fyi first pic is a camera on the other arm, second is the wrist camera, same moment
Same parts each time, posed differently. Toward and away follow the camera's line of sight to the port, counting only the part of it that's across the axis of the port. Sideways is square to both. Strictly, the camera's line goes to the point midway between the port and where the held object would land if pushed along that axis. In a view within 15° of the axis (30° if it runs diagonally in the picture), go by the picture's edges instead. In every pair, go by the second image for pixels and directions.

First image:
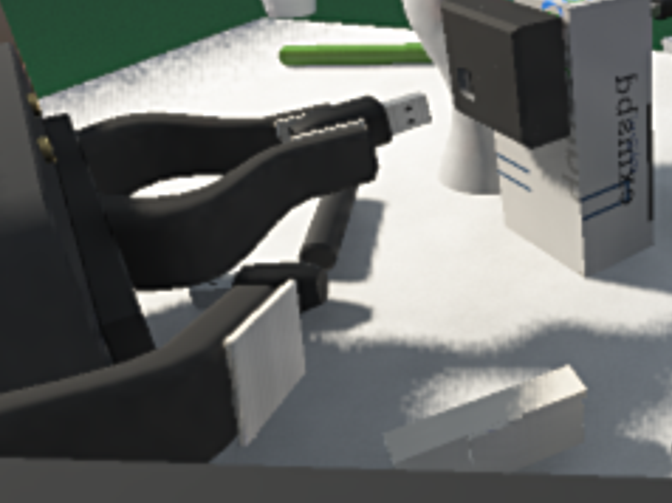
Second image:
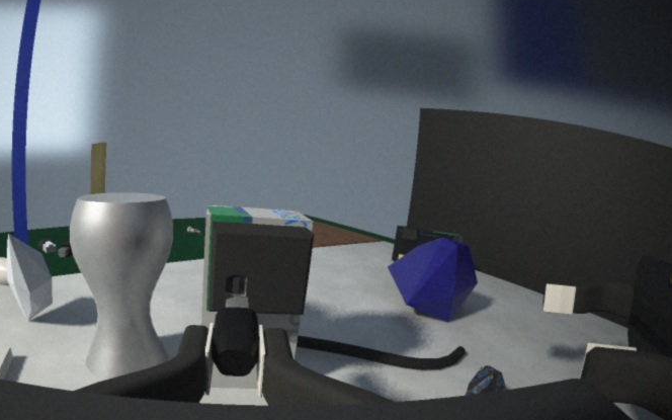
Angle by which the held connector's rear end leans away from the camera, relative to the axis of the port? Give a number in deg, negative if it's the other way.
2
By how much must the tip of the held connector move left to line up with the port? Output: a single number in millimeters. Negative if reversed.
-0.8
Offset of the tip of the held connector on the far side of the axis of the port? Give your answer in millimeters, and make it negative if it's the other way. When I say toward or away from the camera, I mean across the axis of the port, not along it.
3.1

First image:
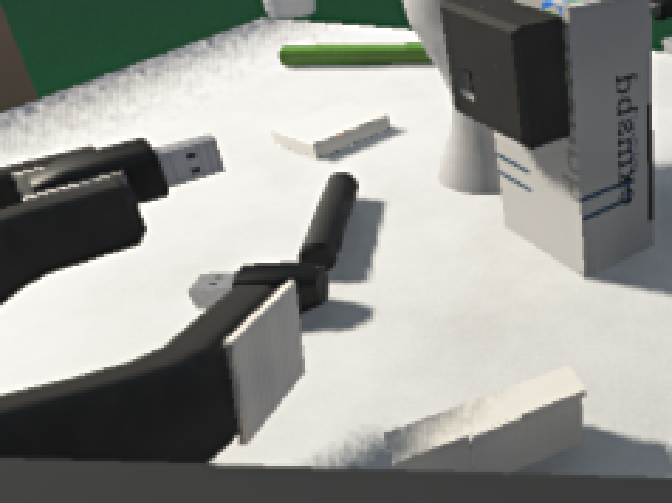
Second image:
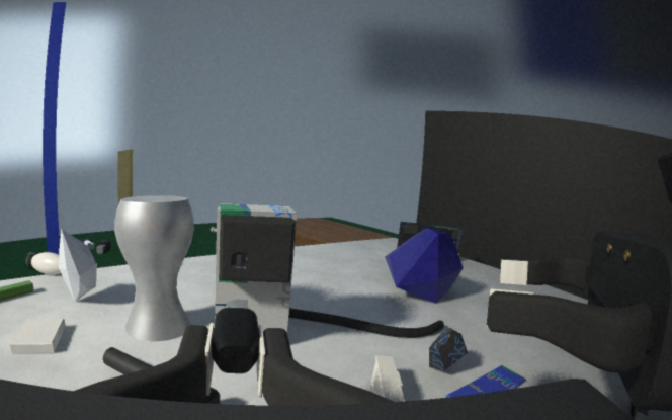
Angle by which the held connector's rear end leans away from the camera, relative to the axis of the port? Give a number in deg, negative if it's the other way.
0
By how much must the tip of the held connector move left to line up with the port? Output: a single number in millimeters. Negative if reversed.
0.0
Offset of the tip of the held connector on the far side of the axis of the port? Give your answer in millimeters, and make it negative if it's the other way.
0.0

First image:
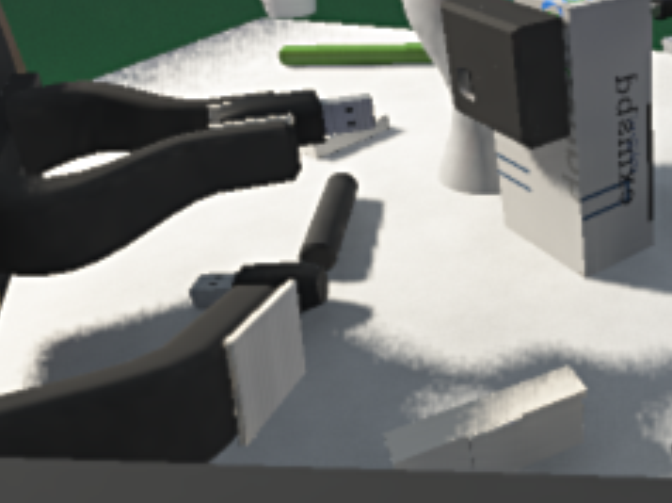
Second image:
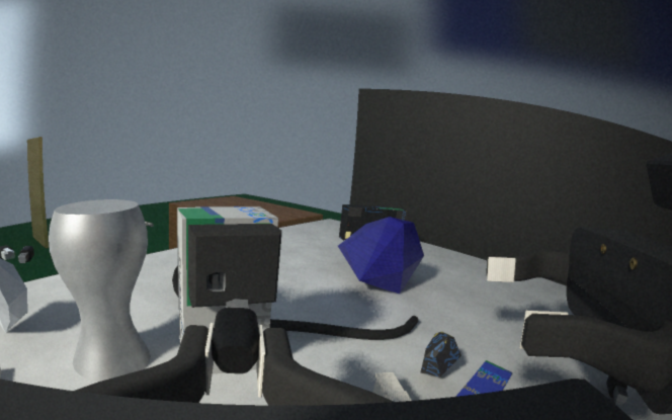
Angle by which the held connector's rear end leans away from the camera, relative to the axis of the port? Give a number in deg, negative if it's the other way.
-9
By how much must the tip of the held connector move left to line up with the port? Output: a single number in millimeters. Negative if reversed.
2.3

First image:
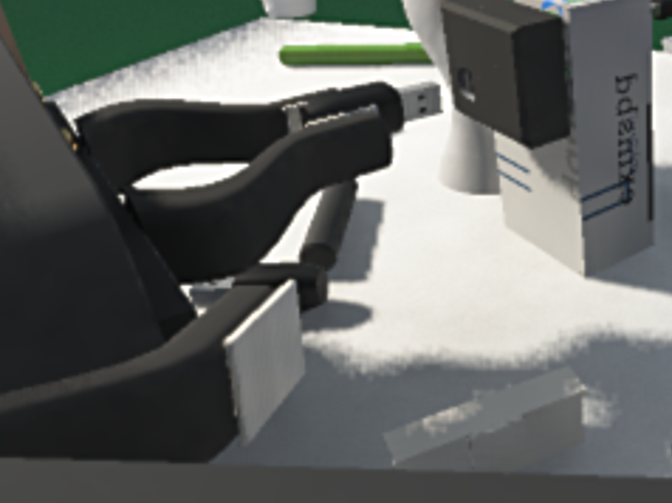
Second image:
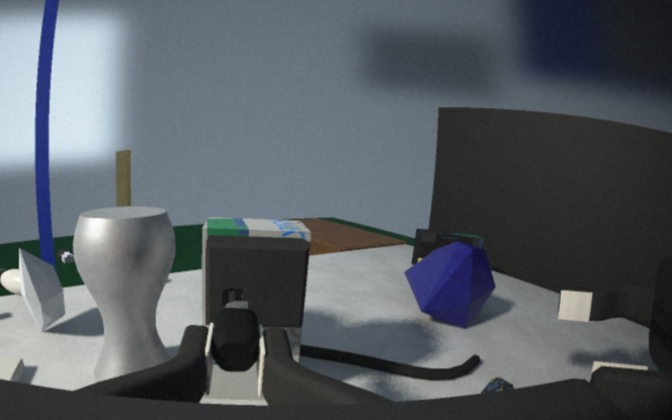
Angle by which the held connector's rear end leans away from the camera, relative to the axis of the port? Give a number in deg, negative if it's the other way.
-2
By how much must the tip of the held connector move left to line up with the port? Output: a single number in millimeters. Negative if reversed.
2.0
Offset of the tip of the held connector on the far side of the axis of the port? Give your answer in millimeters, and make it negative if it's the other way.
0.4

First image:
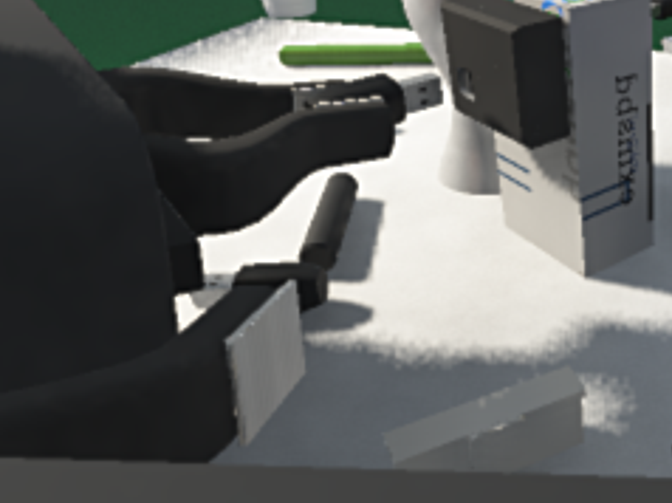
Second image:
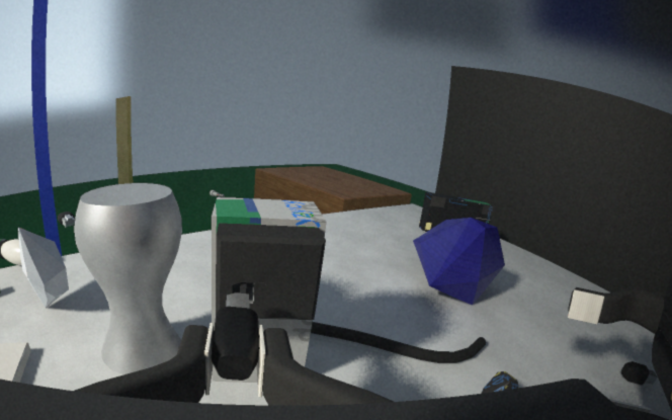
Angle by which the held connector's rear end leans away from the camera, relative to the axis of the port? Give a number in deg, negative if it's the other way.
0
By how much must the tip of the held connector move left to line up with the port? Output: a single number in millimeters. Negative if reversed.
-2.0
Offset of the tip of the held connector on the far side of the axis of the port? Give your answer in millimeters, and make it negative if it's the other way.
-0.4

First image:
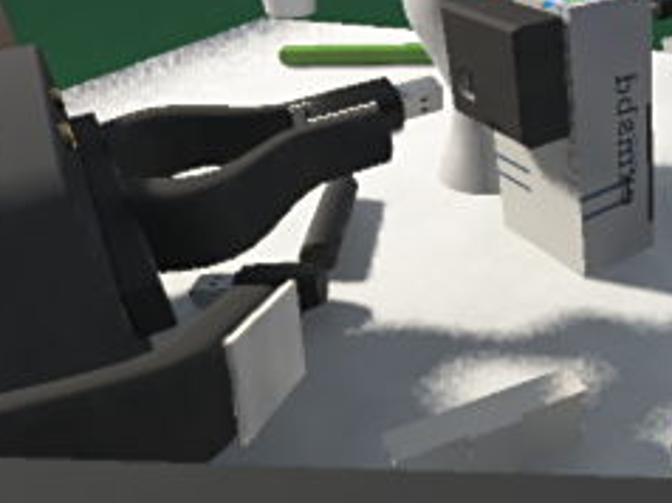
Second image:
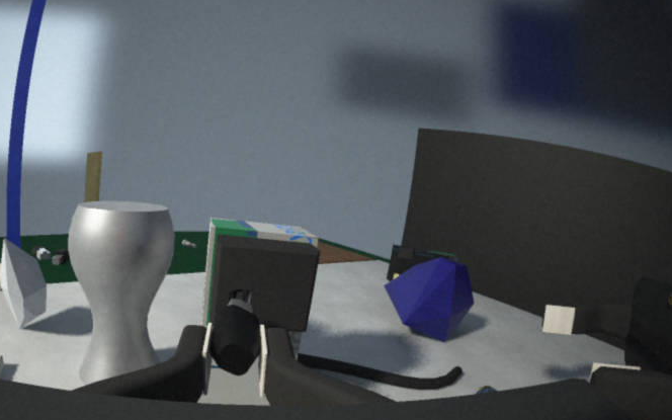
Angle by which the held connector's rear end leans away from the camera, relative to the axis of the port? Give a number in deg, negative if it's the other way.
1
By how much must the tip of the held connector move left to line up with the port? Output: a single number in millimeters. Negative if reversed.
-1.5
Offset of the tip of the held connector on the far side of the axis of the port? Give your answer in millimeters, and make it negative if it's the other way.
0.3
